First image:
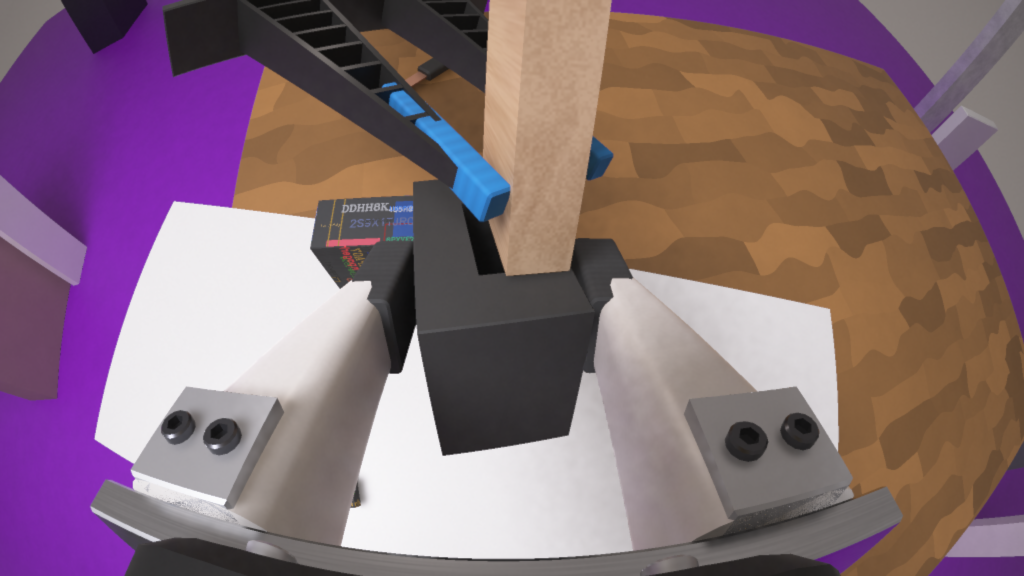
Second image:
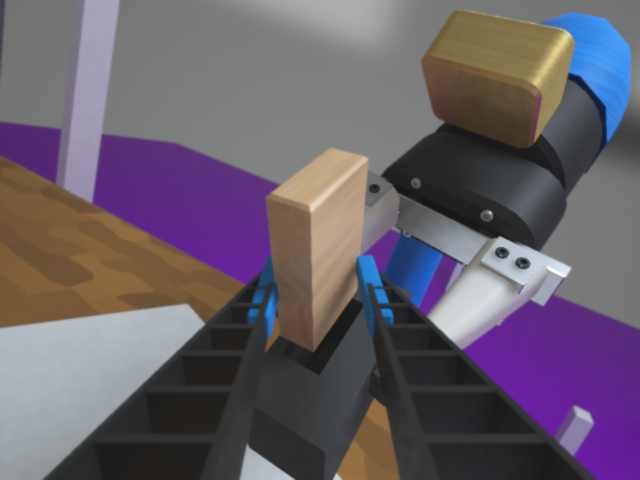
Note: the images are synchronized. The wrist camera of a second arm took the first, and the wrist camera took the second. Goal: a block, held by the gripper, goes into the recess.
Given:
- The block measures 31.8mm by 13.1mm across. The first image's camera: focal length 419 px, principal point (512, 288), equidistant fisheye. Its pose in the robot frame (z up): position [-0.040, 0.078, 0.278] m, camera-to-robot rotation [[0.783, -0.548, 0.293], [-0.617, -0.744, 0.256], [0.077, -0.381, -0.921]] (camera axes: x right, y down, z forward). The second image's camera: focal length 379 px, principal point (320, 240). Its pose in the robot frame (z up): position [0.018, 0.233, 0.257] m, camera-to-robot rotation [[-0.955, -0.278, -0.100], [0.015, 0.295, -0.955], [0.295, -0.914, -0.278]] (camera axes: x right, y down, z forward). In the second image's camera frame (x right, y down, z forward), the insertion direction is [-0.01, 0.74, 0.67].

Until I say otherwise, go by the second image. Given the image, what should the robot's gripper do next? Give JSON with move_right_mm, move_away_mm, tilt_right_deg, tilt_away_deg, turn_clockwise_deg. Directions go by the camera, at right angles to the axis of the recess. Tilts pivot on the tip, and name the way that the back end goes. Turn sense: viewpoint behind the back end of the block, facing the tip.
{"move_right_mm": 1.9, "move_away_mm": -5.3, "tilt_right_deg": 0, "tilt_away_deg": -3, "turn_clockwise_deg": 0}
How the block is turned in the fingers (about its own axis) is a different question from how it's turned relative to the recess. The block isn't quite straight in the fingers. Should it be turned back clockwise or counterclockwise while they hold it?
It should be turned back counterclockwise, 31 degrees.
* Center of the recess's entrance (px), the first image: (498, 231)
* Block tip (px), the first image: (520, 234)
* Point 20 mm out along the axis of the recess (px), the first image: (499, 151)
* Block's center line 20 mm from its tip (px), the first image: (527, 152)
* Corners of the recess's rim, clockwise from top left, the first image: (461, 203), (514, 199), (547, 268), (478, 275)
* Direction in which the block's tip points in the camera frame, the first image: [-0.06, 0.76, 0.64]
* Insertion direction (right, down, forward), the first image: [-0.02, 0.79, 0.61]
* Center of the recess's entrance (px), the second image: (326, 327)
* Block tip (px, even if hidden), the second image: (320, 313)
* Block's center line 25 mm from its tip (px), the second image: (321, 261)
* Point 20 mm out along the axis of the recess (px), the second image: (327, 290)
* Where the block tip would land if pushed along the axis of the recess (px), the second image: (320, 315)
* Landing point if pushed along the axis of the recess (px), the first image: (520, 237)
